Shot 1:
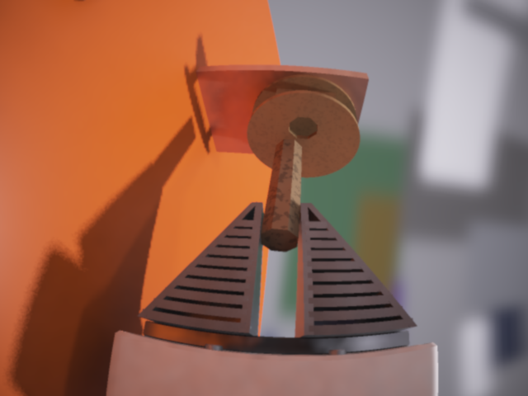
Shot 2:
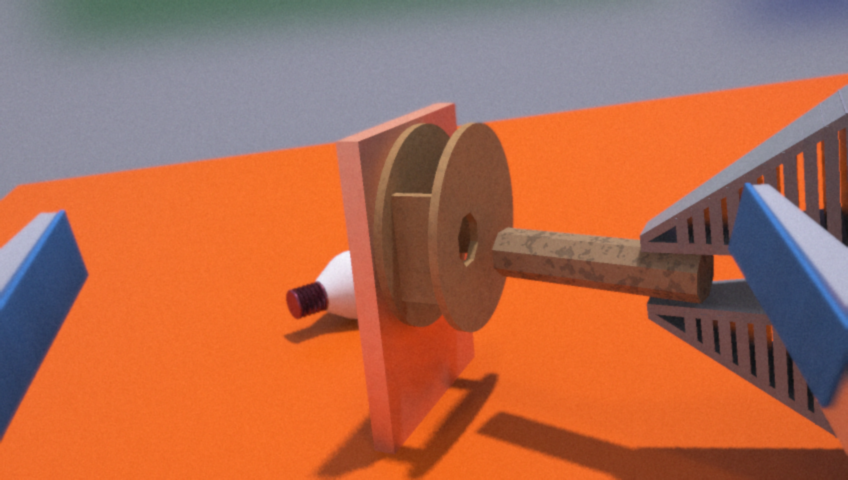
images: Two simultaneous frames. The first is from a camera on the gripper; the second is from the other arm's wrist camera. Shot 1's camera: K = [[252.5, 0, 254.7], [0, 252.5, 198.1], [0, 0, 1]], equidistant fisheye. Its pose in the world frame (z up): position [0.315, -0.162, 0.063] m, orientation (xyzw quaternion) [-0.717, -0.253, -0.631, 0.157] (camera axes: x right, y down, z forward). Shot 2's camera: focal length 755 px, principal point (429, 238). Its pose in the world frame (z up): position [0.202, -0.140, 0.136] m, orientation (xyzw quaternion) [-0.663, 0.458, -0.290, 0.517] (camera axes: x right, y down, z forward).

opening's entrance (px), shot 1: (303, 128)
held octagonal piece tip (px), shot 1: (288, 150)
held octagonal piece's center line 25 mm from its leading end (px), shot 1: (286, 178)
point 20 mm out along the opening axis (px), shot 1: (301, 153)
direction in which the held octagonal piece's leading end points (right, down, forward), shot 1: [0.16, -0.69, 0.70]
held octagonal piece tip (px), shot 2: (504, 251)
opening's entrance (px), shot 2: (468, 239)
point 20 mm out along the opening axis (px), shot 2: (530, 242)
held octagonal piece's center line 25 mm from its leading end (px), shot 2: (576, 260)
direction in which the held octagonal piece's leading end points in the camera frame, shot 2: [-0.80, -0.09, 0.59]
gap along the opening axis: 7.7 mm
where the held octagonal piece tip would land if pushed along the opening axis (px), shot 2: (482, 250)
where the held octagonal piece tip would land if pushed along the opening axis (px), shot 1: (289, 141)
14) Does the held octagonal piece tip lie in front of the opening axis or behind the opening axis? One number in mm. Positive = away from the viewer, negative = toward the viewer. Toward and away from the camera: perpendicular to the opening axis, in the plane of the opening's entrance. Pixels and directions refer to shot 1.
+10.9
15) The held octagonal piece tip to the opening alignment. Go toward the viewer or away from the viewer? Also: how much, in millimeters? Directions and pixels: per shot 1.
10.9 mm toward
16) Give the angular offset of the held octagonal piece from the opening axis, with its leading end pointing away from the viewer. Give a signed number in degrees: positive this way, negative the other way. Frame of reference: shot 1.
+12
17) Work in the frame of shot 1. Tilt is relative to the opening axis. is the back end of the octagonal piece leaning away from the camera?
no
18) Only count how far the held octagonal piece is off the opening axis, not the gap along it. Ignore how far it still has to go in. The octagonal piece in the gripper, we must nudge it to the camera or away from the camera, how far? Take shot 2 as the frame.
To the camera, 12.6 mm.
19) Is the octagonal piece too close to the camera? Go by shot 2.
No.
